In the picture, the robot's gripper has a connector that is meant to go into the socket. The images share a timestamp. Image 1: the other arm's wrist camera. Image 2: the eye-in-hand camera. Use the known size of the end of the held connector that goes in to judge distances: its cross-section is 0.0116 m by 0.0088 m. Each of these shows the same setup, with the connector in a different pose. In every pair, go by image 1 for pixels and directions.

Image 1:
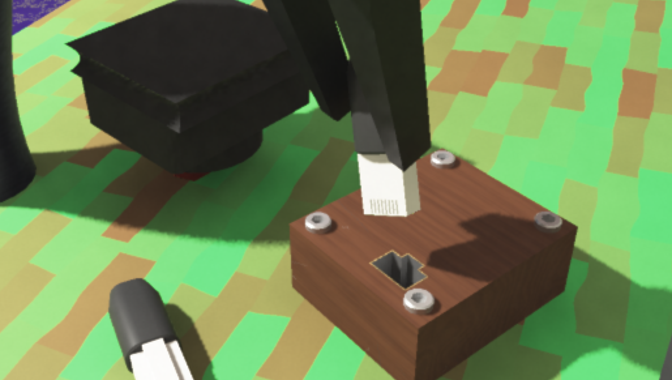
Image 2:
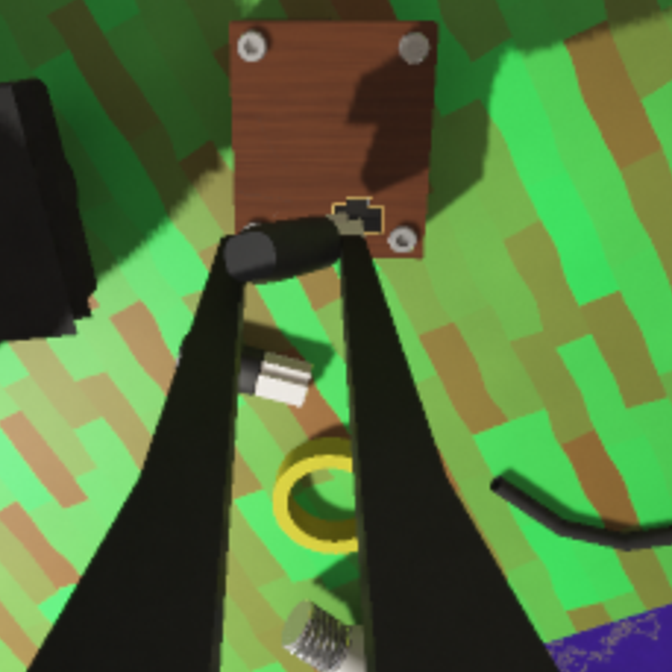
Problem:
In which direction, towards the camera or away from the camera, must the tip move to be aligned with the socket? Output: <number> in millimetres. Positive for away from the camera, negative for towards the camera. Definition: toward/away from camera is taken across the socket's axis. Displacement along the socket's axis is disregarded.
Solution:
-3

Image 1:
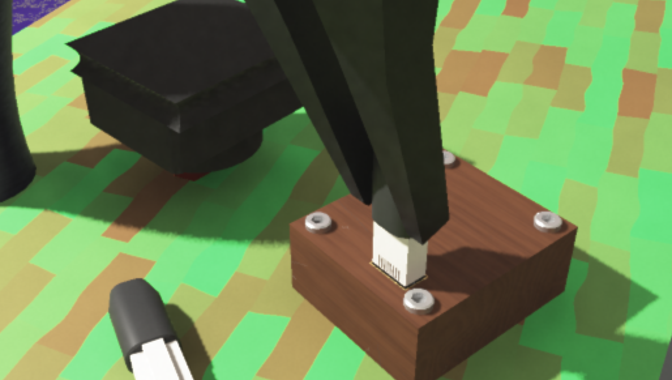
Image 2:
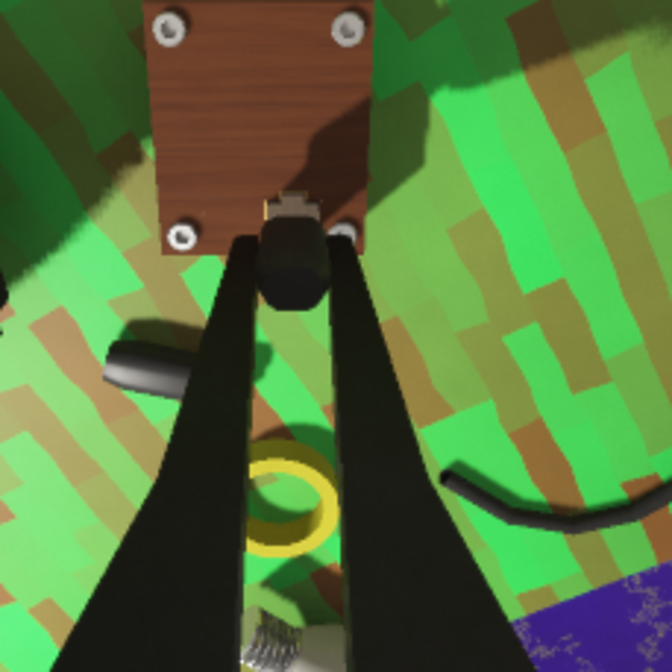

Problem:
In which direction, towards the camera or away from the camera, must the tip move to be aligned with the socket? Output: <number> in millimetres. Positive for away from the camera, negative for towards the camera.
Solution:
0

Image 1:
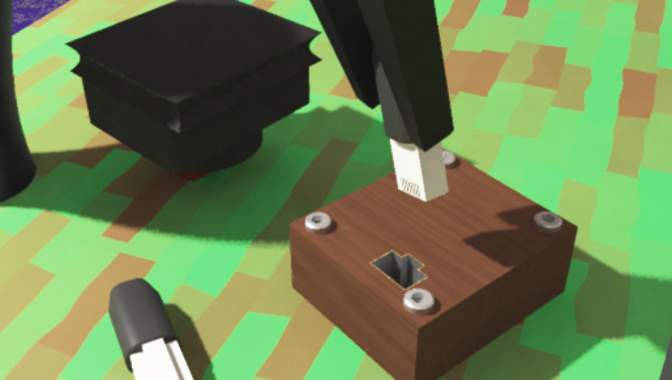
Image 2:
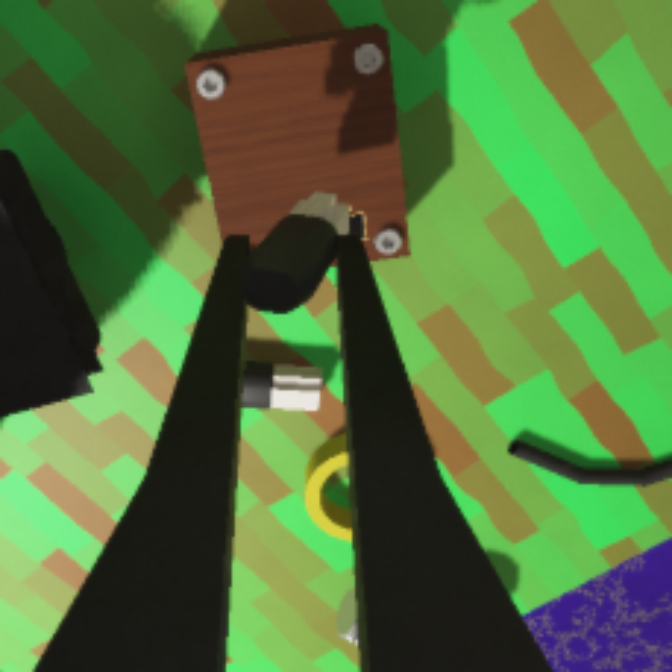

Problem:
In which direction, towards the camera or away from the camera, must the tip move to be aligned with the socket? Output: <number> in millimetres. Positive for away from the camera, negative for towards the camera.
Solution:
-10

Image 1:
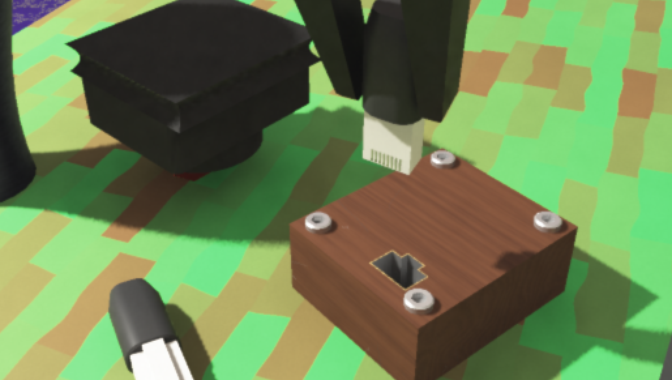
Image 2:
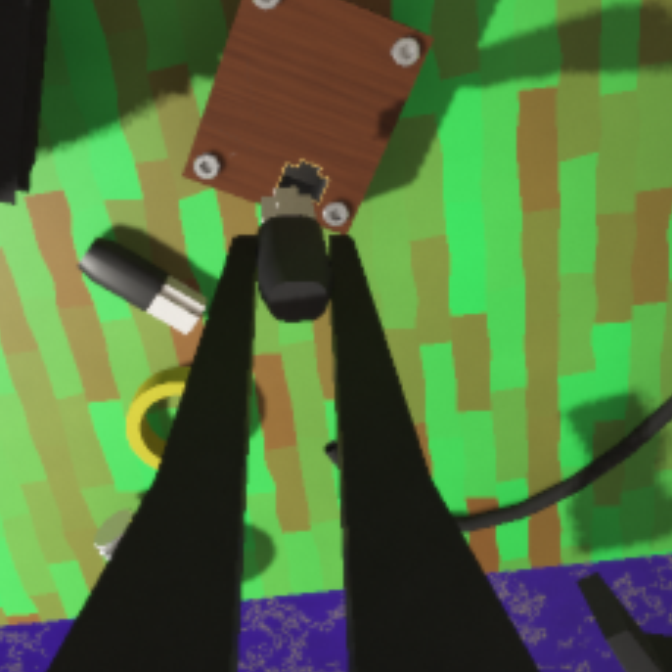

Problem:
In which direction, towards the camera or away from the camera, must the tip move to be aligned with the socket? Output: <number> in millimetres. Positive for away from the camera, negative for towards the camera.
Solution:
-4

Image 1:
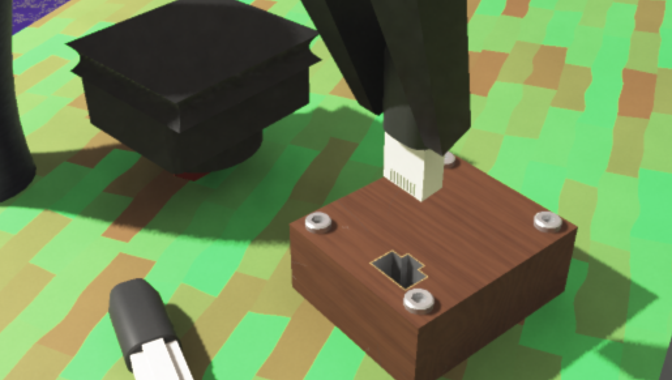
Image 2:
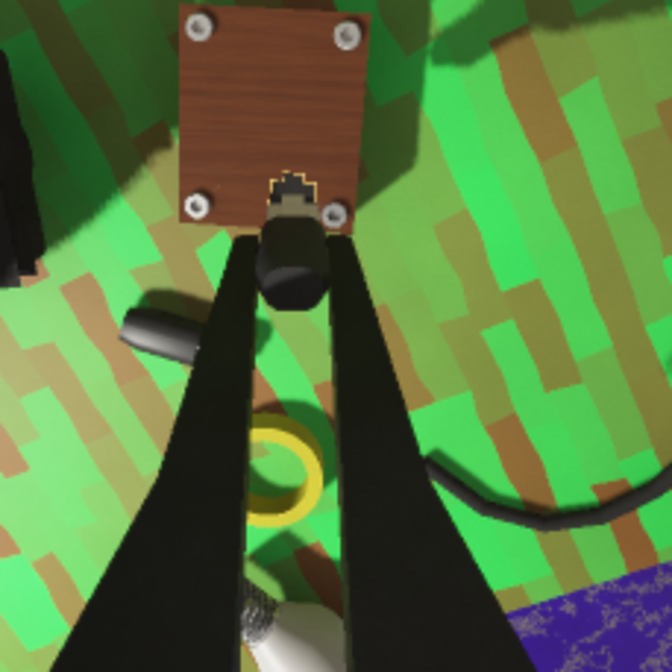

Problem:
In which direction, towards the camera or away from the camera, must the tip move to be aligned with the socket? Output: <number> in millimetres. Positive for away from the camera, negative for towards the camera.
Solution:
1

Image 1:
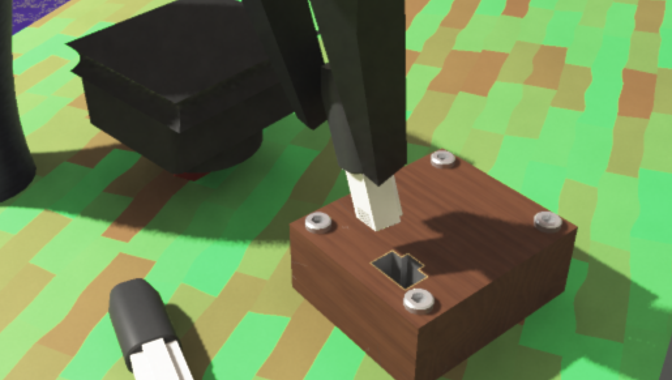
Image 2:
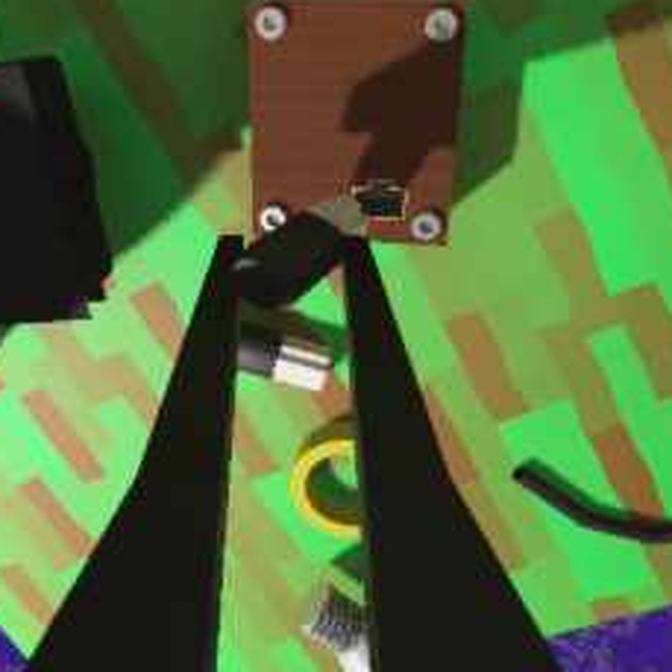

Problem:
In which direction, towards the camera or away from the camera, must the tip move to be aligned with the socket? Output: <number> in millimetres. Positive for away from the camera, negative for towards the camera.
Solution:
-5
